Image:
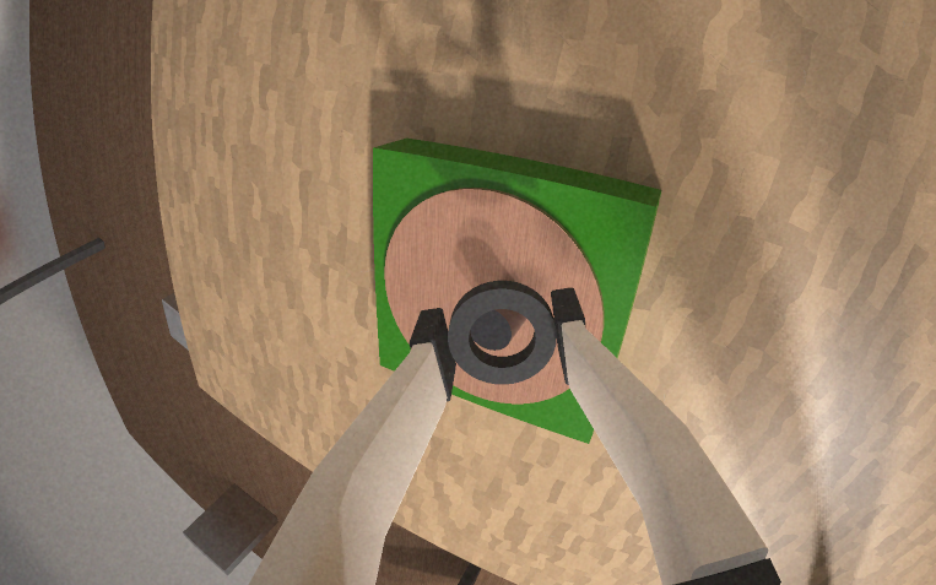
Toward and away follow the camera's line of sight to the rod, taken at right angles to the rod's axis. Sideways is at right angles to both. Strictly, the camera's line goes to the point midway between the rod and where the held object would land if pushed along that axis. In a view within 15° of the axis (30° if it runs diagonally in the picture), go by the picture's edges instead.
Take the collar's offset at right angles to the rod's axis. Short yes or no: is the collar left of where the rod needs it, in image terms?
No

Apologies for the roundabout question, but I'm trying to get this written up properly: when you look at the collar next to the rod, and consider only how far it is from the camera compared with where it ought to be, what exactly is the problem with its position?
It's too close to the camera

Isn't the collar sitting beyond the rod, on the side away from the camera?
No

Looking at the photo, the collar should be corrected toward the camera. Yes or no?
No

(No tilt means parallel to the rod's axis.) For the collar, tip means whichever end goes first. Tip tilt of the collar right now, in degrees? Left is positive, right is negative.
+16°

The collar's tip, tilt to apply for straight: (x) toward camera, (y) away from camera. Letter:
x
